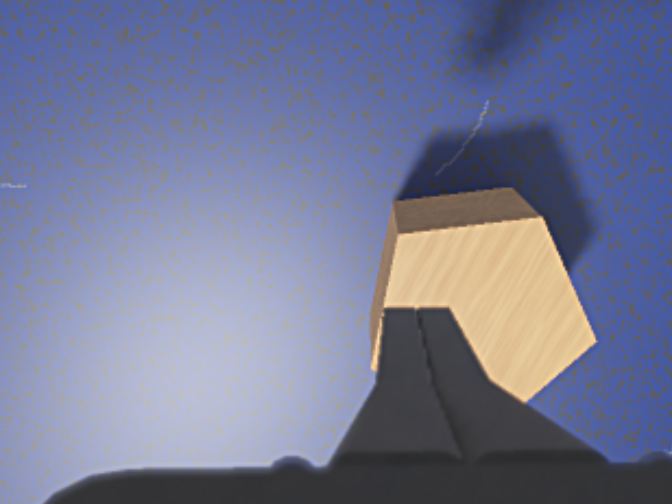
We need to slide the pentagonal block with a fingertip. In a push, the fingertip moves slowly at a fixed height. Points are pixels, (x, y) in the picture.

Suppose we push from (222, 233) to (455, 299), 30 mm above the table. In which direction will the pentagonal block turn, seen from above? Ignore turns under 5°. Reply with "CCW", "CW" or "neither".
neither
